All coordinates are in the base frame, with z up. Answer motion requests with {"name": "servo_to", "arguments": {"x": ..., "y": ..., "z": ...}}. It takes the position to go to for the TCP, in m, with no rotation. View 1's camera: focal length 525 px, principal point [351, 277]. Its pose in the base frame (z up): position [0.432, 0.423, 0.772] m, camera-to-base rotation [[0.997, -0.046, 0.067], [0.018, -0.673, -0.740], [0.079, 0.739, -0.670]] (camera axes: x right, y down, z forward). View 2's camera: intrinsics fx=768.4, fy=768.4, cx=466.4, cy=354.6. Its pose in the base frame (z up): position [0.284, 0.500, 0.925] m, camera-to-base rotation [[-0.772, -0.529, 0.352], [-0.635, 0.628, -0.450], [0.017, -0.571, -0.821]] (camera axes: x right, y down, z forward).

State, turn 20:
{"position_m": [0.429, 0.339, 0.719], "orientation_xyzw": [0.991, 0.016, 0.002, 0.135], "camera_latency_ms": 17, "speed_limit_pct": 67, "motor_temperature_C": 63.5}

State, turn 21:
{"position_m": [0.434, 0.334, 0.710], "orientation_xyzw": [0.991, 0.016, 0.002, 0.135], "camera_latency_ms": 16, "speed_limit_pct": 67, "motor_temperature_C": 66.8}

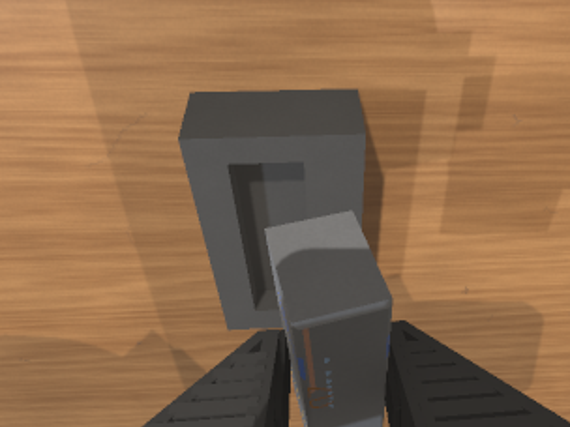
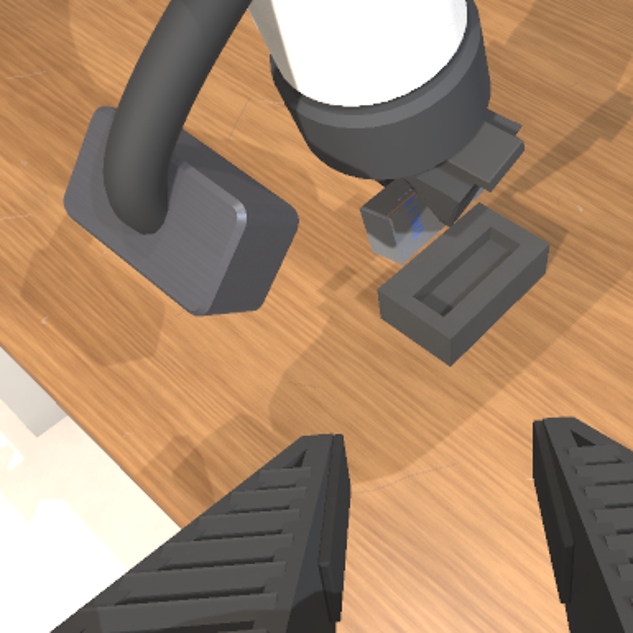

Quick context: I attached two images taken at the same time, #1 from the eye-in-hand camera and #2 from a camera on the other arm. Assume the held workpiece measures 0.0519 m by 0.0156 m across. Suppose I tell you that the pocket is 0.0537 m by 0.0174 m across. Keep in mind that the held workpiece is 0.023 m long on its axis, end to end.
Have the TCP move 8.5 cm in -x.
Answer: {"name": "servo_to", "arguments": {"x": 0.349, "y": 0.334, "z": 0.710}}

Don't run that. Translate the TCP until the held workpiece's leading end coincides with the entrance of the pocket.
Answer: {"name": "servo_to", "arguments": {"x": 0.424, "y": 0.321, "z": 0.678}}
